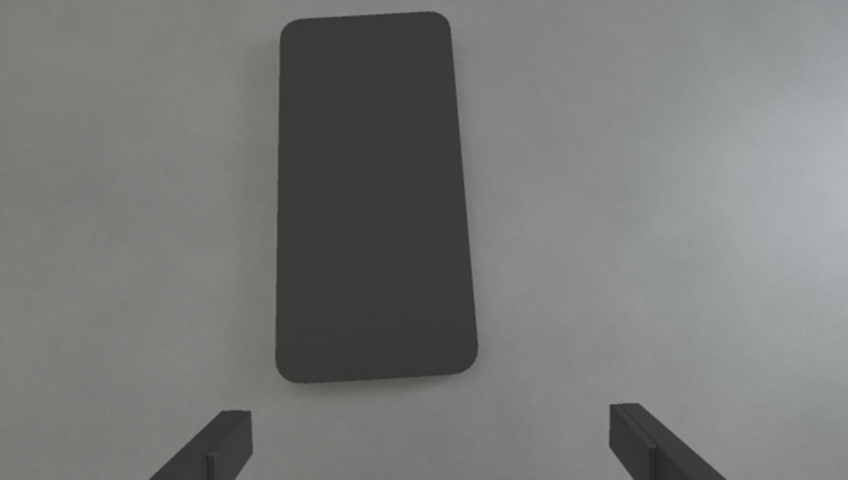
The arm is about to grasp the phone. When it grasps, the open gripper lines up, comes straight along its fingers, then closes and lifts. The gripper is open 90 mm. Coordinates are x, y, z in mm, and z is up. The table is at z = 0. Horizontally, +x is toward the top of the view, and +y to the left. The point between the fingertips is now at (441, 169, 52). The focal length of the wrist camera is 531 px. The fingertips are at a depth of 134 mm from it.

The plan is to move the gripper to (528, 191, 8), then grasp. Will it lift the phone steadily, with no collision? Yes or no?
Yes

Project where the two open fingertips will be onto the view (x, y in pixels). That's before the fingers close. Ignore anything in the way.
(251, 178) and (490, 173)
